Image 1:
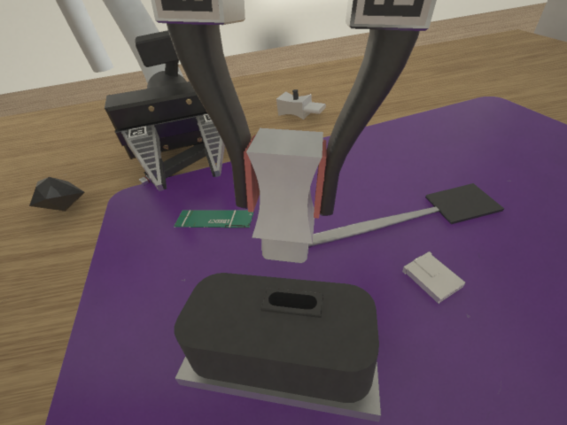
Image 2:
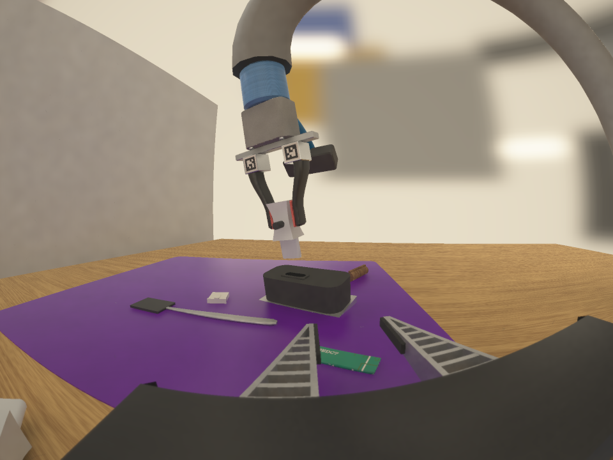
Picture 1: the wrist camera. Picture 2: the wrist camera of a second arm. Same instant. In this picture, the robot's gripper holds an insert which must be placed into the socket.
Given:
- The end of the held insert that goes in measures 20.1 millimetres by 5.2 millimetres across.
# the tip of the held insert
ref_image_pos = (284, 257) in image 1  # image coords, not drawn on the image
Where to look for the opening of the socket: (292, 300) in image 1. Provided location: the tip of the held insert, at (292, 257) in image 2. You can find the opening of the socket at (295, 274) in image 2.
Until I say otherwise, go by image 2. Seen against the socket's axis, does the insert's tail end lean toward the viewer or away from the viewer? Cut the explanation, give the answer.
away

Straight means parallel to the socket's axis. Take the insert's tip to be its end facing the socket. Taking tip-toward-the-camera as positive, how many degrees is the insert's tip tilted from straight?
4 degrees

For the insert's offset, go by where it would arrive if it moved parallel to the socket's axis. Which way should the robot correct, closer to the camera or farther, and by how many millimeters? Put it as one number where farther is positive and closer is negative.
+8 mm

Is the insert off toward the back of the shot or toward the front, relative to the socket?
Toward the front

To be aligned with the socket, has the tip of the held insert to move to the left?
no

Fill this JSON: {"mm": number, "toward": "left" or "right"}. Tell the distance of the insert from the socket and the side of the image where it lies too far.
{"mm": 1, "toward": "left"}

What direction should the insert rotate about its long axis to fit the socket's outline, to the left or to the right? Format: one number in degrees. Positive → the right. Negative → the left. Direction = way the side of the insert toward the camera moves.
-3

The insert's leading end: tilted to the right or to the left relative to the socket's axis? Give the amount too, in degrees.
right, 5°
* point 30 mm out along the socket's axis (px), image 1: (287, 252)
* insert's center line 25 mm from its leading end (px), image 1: (285, 211)
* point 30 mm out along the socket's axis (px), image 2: (292, 245)
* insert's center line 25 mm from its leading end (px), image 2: (287, 231)
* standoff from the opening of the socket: 20 mm
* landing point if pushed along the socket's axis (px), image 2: (294, 277)
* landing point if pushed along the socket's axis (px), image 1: (288, 287)

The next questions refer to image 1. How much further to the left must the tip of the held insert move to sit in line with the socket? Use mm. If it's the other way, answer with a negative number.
-1

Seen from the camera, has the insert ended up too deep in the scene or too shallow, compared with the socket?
Too deep
